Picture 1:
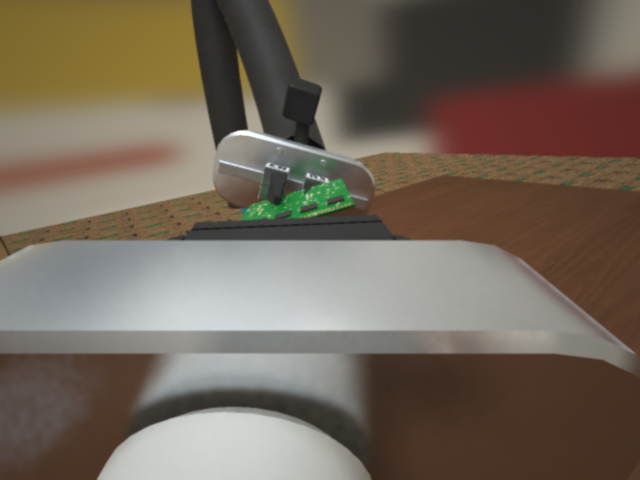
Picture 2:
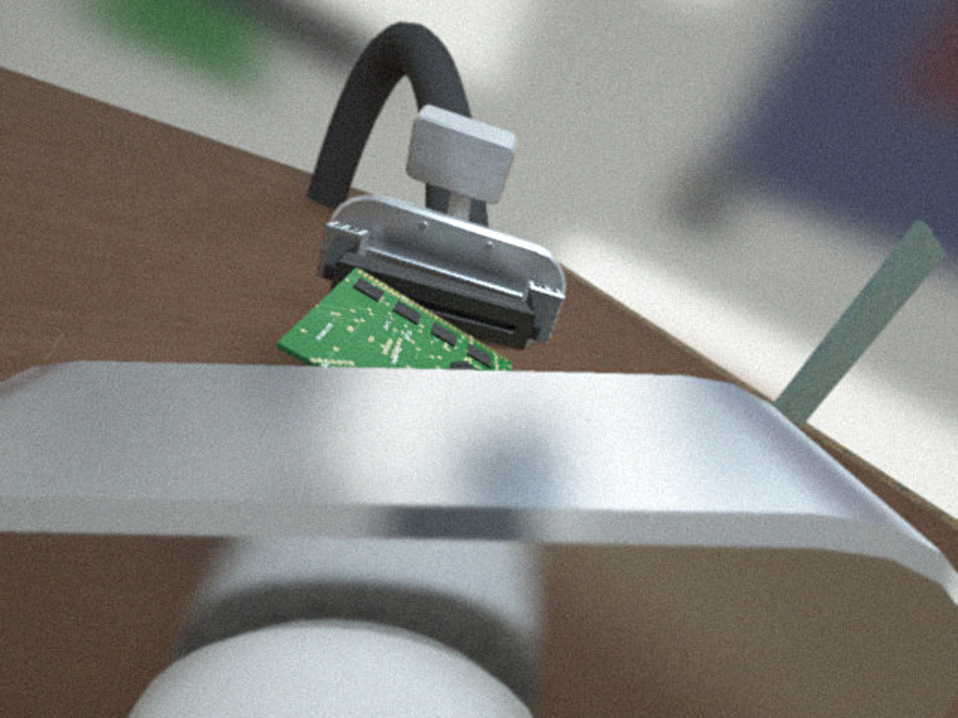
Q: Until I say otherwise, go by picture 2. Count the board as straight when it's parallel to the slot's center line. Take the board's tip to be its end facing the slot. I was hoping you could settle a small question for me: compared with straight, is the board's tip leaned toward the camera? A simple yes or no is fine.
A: Yes

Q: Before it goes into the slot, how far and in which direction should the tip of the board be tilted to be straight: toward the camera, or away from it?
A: 2° away from the camera

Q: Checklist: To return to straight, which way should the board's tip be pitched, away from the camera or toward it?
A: The tip should be pitched 2° away from the camera.

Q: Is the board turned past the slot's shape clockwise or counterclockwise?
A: clockwise

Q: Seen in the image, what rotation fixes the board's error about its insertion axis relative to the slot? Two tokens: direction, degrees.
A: anticlockwise 16

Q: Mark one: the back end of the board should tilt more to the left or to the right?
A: right

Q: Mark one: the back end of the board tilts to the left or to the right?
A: left

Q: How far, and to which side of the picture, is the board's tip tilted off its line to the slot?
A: 6° to the right

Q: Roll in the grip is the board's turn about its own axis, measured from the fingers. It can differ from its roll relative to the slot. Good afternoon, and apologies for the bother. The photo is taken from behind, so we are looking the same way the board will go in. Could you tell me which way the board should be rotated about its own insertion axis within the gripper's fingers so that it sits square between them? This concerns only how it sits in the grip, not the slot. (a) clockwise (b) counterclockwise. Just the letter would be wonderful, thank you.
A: b

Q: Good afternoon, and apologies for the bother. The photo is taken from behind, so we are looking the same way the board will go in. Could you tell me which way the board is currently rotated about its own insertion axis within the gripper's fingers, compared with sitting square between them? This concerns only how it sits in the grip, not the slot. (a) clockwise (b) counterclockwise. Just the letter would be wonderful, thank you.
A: a

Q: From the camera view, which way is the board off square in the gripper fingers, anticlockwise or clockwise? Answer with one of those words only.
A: clockwise
